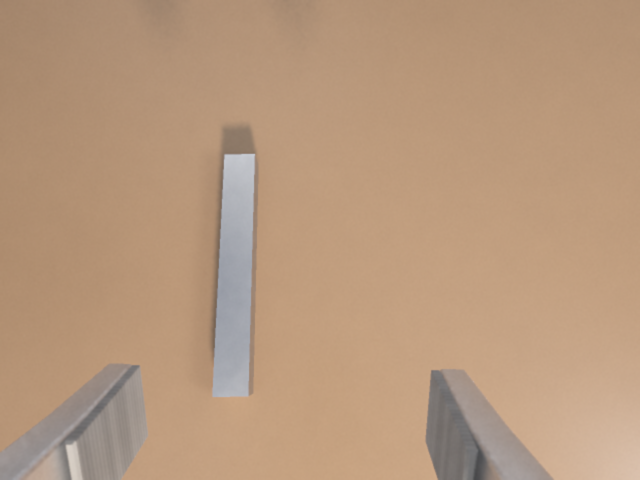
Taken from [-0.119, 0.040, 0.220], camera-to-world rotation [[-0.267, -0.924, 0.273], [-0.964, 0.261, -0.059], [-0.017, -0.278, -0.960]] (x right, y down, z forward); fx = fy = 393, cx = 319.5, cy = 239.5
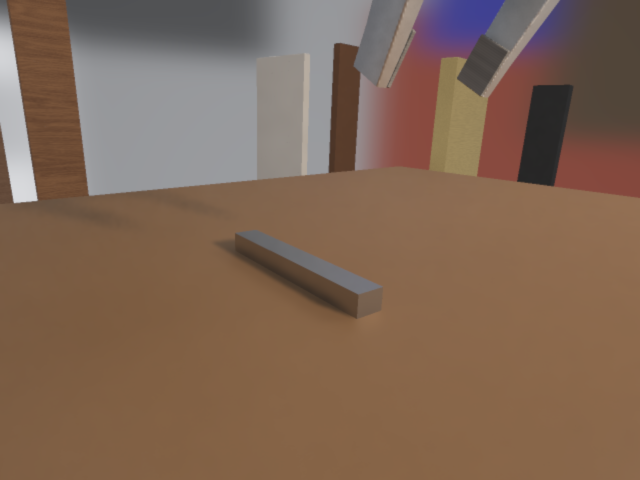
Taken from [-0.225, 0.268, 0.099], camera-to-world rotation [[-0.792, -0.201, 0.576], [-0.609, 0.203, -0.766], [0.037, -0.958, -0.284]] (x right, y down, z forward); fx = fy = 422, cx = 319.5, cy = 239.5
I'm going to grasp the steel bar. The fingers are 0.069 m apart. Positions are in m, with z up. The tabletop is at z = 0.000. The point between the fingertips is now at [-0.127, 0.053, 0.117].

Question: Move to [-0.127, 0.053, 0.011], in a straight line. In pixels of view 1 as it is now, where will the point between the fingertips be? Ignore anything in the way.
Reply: [306, 377]

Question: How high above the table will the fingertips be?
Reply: 0.011 m

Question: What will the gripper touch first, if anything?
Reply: The steel bar

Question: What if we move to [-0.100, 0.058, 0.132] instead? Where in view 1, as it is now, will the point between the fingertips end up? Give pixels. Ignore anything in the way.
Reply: [225, 291]

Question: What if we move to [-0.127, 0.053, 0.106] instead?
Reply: [289, 398]
